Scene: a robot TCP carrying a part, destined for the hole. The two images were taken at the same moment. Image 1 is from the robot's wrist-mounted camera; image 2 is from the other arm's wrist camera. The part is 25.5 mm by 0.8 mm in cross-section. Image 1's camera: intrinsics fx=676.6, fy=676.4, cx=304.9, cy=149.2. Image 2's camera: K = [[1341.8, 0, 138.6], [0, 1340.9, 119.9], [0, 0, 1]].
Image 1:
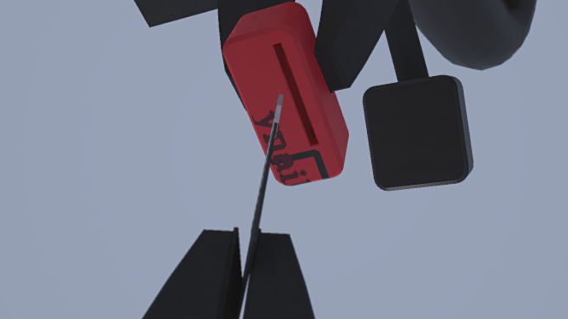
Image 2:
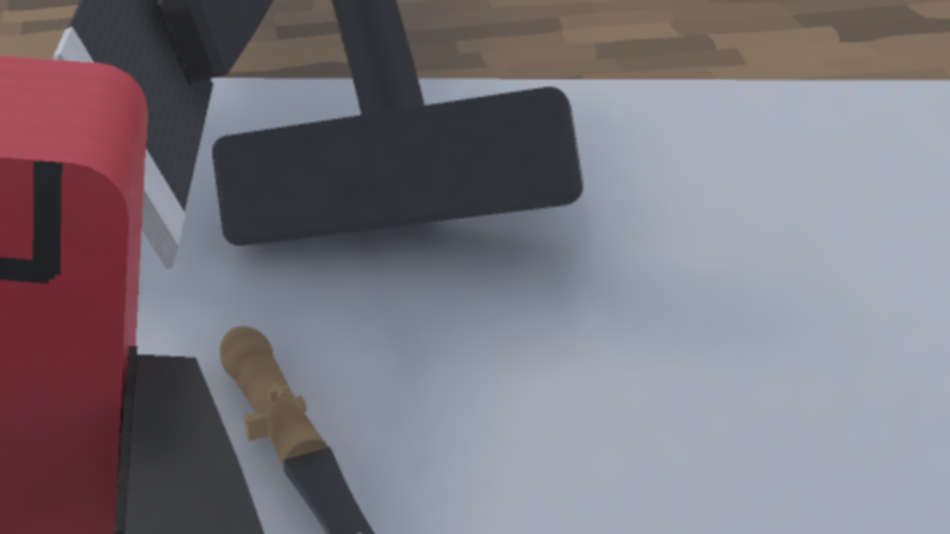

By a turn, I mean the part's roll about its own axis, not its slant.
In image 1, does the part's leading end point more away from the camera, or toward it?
Away
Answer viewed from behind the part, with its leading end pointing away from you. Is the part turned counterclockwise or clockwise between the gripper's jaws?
Clockwise
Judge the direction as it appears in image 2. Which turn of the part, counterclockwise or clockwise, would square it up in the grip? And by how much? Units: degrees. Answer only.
Clockwise, 10.7°
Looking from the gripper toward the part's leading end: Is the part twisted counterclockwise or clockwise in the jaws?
Clockwise
